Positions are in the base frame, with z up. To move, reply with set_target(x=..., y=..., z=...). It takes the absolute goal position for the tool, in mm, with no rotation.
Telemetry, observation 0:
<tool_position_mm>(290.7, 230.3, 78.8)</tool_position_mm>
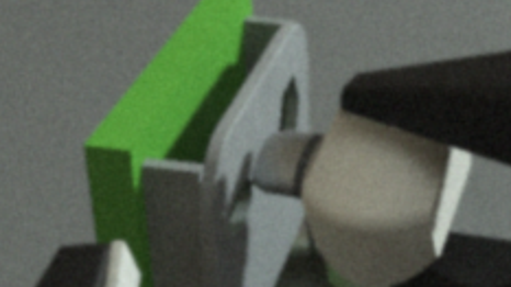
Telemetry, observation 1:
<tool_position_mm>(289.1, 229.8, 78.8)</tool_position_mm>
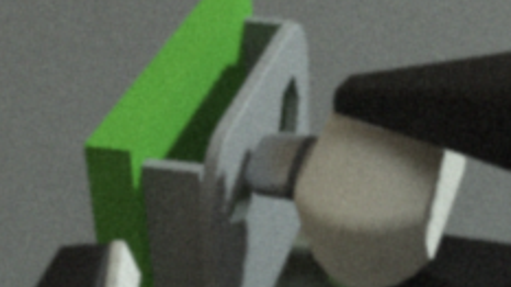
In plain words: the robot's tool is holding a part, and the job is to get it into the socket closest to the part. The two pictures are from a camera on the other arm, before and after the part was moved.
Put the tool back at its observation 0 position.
set_target(x=290.7, y=230.3, z=78.8)

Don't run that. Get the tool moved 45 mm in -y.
set_target(x=289.1, y=184.8, z=78.8)
